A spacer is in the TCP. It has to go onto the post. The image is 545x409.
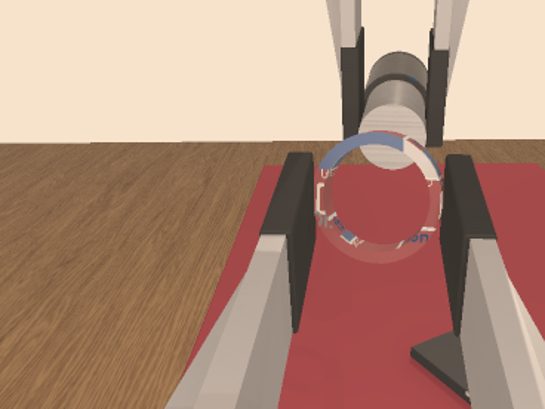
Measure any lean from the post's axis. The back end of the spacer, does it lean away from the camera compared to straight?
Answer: No
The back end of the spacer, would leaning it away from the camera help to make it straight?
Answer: Yes
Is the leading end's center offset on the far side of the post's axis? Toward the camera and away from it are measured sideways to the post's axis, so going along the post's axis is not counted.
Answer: No
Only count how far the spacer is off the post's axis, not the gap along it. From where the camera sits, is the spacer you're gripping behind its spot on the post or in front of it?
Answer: In front
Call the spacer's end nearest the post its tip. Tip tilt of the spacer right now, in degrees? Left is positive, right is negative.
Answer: -10°
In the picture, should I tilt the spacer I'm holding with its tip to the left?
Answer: Yes
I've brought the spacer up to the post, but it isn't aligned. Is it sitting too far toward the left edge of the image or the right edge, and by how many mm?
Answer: The left edge, 1.0 mm
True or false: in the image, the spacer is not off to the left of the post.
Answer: False
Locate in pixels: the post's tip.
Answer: (392, 137)
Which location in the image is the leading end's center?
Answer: (381, 193)
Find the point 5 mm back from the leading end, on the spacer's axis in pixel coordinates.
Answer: (377, 197)
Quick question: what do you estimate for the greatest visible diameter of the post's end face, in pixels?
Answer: 68 px
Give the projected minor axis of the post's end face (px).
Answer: 65 px
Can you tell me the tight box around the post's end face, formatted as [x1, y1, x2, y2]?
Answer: [358, 104, 426, 169]
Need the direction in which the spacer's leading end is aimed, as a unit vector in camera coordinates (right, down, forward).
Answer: [0.22, -0.16, 0.96]
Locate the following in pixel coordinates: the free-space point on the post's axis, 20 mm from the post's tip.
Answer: (389, 155)
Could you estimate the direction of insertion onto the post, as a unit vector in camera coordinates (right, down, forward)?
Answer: [0.07, -0.39, 0.92]
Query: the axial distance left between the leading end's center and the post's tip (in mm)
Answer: 65.8 mm
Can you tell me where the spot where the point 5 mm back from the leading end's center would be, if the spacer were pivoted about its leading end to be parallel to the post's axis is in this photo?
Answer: (380, 201)
